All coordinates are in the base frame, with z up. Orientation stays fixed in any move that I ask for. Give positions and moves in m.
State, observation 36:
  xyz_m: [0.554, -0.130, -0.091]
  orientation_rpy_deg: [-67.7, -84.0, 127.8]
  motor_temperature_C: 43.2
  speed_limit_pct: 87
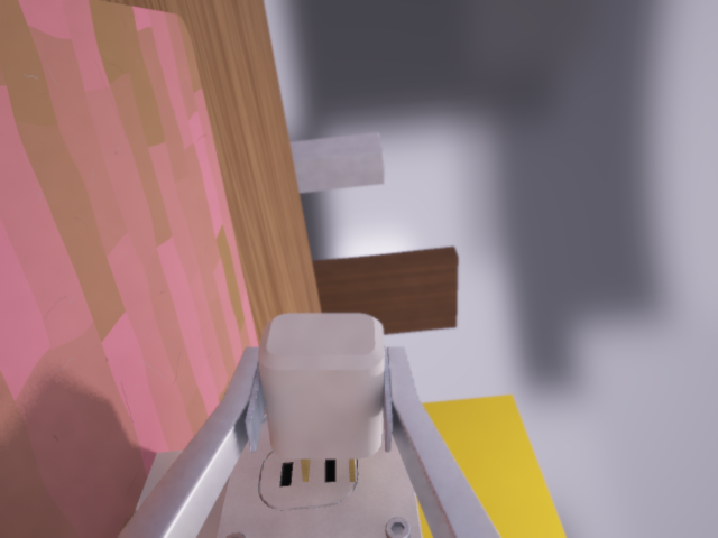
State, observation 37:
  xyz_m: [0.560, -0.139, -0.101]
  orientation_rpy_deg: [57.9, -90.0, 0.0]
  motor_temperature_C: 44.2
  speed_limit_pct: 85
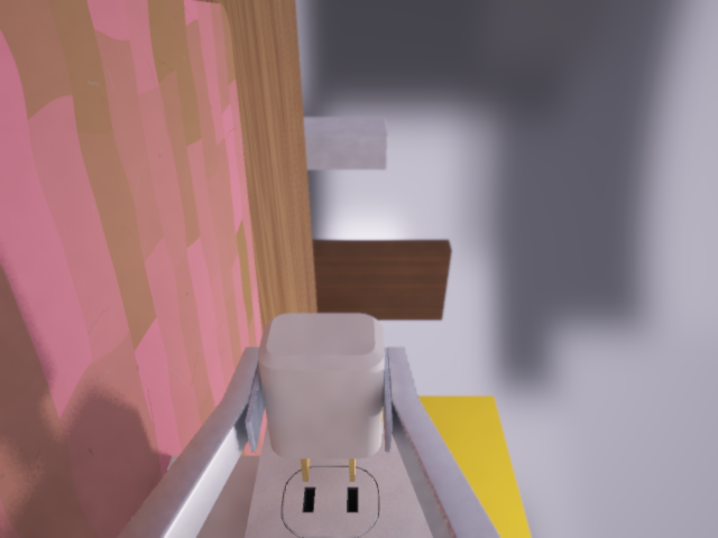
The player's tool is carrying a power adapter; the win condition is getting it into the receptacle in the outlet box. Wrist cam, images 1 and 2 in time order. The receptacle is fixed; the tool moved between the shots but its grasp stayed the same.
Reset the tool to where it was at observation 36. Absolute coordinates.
[0.554, -0.130, -0.091]
